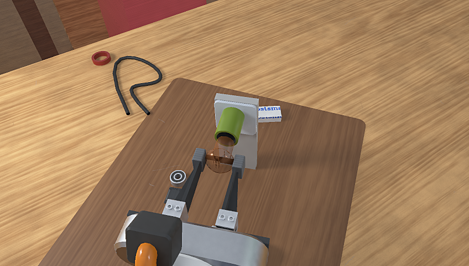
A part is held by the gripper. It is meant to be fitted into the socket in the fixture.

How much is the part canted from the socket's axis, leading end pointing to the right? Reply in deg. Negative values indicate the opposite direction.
0
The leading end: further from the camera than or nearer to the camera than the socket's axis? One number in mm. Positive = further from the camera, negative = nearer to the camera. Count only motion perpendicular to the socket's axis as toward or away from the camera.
2.5
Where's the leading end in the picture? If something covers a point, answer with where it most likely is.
(225, 142)
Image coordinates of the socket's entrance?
(226, 138)
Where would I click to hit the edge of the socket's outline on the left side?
(217, 136)
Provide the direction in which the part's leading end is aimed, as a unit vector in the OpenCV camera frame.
[0.22, -0.72, 0.66]
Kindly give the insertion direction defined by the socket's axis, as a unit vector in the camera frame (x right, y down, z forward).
[0.22, -0.73, 0.65]
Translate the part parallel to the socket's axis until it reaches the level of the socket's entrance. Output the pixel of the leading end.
(226, 140)
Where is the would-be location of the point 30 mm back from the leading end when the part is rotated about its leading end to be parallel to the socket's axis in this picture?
(219, 163)
